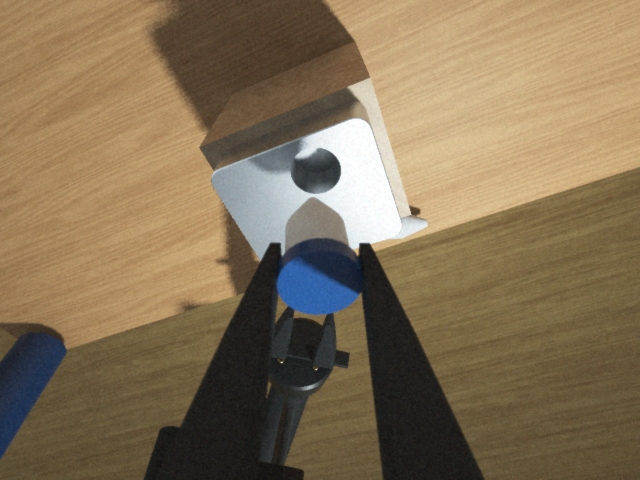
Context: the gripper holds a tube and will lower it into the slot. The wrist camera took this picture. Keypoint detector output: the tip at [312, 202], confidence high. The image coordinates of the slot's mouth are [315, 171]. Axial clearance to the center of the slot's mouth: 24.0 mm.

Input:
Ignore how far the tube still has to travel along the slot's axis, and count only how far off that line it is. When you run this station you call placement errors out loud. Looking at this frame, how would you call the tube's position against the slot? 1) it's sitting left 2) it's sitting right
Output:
1
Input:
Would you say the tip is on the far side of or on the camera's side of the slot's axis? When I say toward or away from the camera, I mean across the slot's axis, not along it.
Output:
far side
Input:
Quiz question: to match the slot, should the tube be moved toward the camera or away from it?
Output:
Toward it
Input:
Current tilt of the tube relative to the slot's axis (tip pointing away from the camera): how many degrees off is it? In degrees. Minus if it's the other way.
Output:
0
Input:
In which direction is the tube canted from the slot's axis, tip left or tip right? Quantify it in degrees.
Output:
left, 4 degrees
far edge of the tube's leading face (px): [312, 208]
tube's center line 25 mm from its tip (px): [315, 230]
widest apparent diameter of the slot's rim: 51 px
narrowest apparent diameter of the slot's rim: 46 px
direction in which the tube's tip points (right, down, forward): [-0.07, -0.60, 0.80]
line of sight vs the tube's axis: 31 degrees
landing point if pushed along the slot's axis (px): [313, 181]
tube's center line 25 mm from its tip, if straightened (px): [311, 230]
